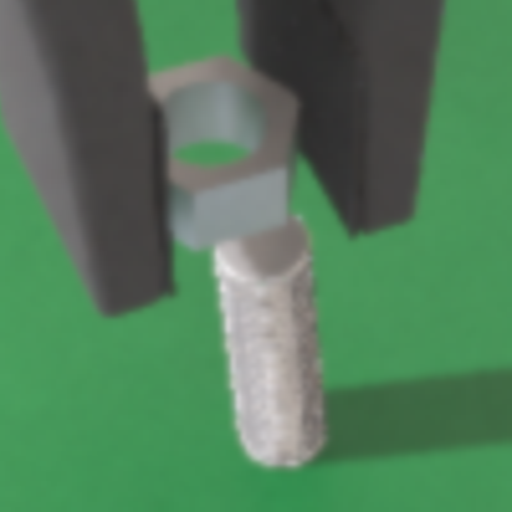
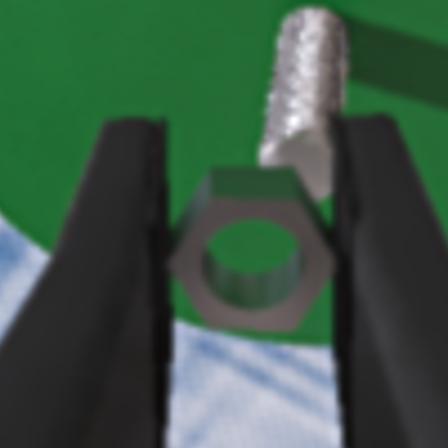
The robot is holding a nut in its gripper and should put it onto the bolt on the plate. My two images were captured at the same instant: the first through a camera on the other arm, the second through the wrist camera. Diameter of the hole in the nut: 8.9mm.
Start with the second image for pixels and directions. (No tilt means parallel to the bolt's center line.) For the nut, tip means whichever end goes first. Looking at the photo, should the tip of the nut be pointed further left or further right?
It should be pointed further right.
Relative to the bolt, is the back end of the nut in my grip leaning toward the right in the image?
Yes
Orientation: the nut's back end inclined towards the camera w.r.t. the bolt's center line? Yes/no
Yes
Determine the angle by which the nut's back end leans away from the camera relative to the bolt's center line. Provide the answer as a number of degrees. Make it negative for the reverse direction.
-6
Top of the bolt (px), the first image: (262, 243)
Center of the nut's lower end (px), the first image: (211, 182)
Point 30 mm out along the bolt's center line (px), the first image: (237, 13)
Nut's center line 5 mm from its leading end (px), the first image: (210, 138)
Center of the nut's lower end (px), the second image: (252, 229)
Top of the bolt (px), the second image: (298, 171)
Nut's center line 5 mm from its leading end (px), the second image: (252, 255)
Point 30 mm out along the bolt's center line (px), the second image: (276, 360)
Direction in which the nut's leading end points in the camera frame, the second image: [-0.02, -0.35, 0.94]
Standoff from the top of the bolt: 10.7 mm
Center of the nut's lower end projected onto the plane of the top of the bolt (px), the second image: (261, 170)
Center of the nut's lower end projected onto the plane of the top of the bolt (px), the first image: (221, 258)
